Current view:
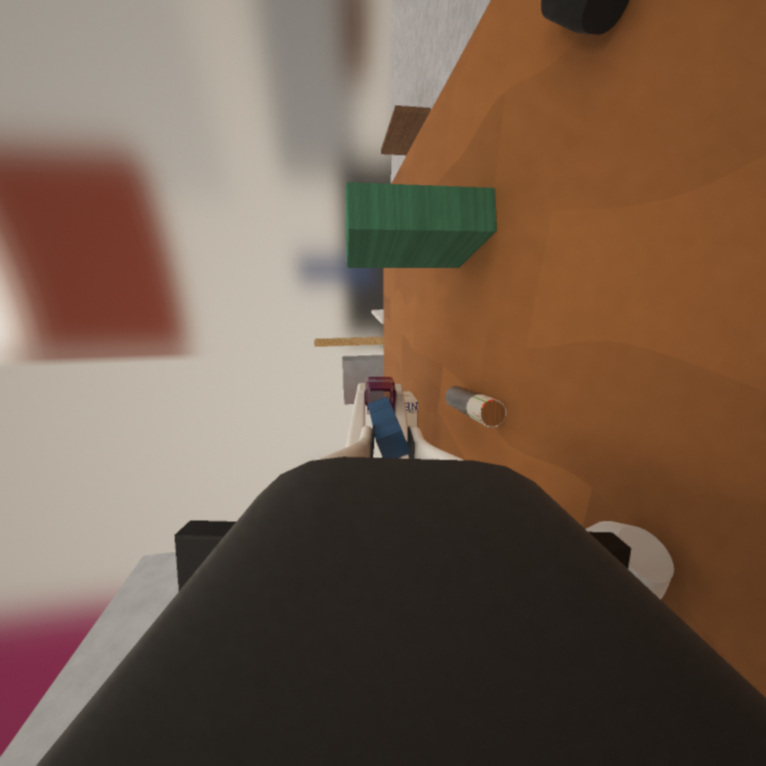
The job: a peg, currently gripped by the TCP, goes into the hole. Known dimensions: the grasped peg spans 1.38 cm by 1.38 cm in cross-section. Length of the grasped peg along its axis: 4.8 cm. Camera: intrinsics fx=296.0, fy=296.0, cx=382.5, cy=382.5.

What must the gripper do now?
Swing the peg's back end 5° left and 7° up in the image, pivoting on its leading end. Roll it 22° clockwise, as seen from its back end. Shift the peg 1.7 mm up in the image. Then slide it straight in.

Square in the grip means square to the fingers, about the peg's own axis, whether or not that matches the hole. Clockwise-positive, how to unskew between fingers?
+21°
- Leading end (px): (381, 409)
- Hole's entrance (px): (380, 402)
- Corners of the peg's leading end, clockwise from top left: (367, 403), (387, 396), (394, 414), (374, 422)
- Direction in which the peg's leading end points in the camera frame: [-0.13, -0.30, 0.95]

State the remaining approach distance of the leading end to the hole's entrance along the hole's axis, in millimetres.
Can't tell exactly from nearly end-on: roughly 5 to 26 mm. A side view would settle it.
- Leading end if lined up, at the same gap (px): (381, 406)
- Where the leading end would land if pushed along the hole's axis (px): (380, 404)
